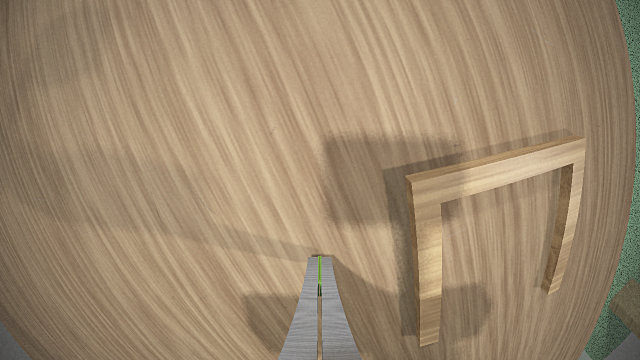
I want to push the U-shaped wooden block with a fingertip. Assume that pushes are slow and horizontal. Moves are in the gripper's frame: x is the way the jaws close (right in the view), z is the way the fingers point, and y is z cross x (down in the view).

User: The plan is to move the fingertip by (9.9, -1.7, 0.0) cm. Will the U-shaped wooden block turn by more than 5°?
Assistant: No

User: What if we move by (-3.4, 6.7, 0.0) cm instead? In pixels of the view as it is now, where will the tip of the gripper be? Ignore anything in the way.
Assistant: (271, 335)

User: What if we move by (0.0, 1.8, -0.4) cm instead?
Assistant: (319, 290)
